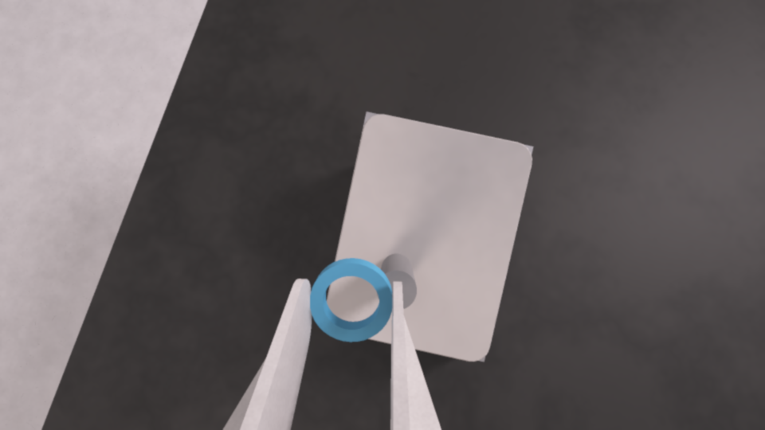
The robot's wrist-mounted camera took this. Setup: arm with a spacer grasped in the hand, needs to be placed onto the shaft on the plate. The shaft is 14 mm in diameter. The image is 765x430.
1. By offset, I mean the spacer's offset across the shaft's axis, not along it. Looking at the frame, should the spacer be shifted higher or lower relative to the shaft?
Lower
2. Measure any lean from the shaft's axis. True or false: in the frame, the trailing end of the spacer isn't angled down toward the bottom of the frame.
False
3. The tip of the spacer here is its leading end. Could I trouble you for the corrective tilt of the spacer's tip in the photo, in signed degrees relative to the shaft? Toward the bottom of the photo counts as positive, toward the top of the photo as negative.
+8°
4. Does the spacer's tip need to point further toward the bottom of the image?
Yes
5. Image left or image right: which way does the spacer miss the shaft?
Image left
